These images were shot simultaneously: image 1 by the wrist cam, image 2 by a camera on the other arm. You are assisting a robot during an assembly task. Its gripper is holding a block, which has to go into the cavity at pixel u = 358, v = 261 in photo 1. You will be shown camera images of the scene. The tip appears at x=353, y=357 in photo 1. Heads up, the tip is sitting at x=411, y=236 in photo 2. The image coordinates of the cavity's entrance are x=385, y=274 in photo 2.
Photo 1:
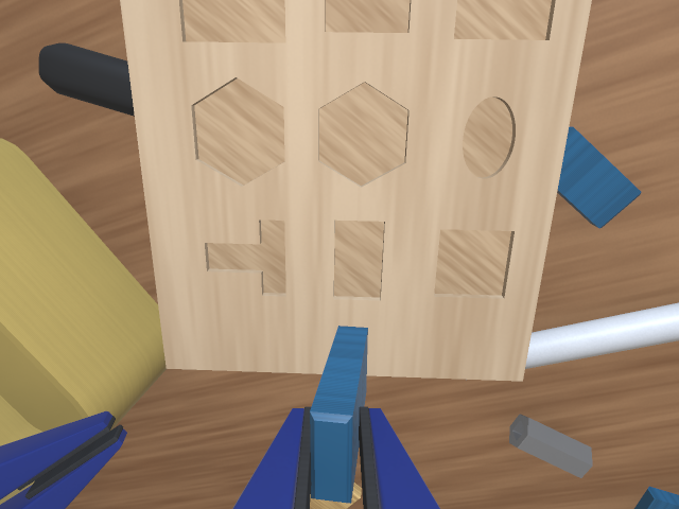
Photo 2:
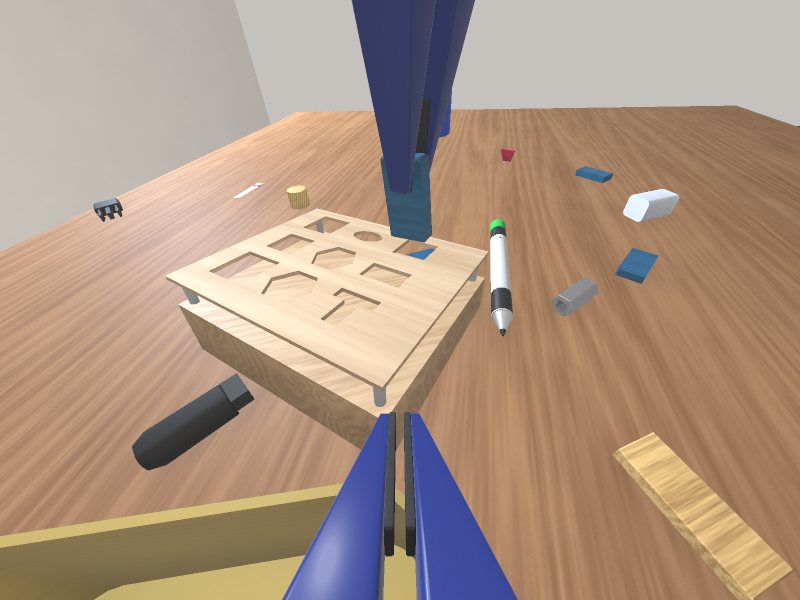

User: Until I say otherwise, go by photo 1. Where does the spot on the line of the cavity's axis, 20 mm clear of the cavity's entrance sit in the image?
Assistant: x=359, y=288
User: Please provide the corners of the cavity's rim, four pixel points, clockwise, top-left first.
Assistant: x=334, y=220, x=384, y=221, x=380, y=300, x=333, y=299
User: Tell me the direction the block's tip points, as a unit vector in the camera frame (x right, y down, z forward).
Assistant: [0.14, -0.25, 0.96]
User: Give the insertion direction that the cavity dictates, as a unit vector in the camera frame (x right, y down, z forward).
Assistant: [0.03, -0.31, 0.95]
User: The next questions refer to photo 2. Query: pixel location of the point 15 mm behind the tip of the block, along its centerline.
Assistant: x=408, y=206
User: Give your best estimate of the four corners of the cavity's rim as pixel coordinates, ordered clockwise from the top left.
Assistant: x=358, y=274, x=374, y=262, x=412, y=274, x=398, y=287
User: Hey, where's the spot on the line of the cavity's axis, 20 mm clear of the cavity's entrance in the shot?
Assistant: x=384, y=240
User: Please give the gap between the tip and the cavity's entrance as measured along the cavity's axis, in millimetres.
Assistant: 26.6 mm
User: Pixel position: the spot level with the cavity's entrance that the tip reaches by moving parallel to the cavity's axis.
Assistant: x=410, y=284
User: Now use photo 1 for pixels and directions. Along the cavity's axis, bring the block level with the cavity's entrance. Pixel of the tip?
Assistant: x=352, y=310
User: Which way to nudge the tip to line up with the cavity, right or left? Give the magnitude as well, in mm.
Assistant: Right, 2.0 mm
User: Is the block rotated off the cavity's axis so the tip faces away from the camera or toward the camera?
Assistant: Away
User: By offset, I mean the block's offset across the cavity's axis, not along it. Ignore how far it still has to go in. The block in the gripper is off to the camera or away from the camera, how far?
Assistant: Away from the camera, 16.1 mm.
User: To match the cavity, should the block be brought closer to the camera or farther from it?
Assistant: Closer
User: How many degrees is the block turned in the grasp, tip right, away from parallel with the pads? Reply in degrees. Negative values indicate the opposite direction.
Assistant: 8.3
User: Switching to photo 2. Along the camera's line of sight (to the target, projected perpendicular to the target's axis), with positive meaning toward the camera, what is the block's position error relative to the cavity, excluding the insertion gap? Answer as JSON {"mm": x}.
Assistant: {"mm": 9.5}
